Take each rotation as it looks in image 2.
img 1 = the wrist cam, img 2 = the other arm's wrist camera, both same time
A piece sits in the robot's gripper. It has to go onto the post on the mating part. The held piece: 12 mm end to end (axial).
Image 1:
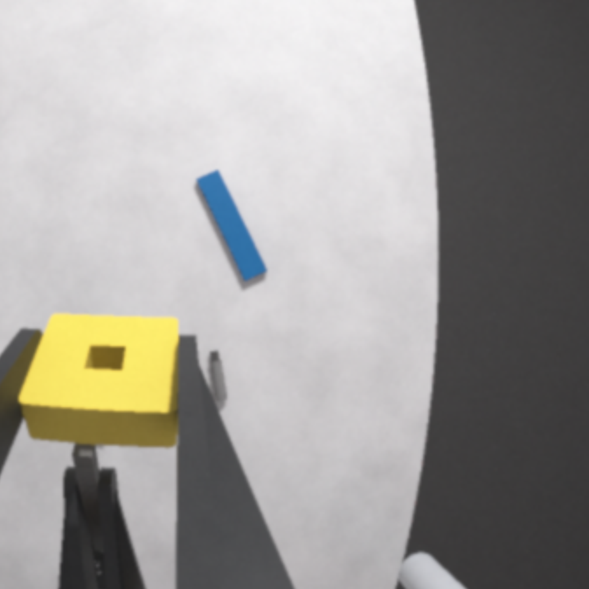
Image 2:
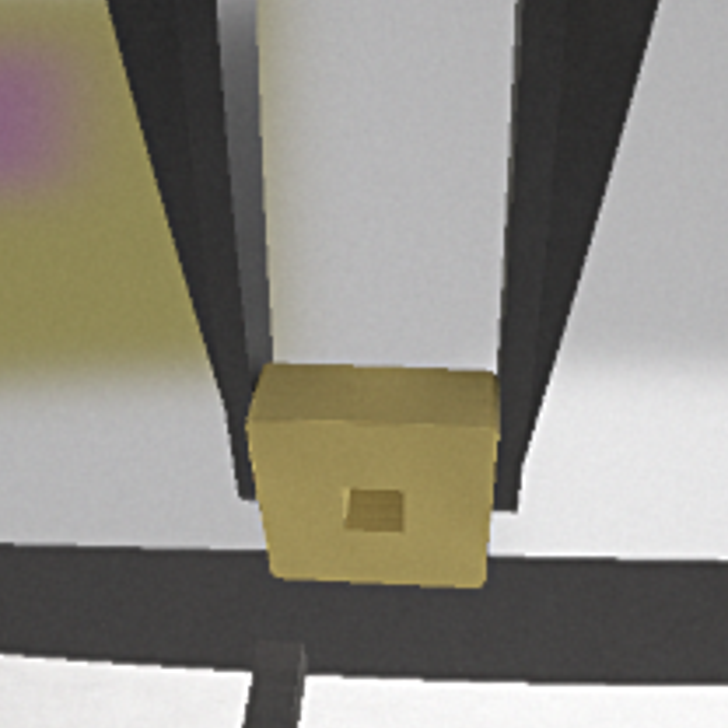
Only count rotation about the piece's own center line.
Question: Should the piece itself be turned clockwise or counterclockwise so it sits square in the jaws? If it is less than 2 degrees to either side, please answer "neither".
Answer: neither
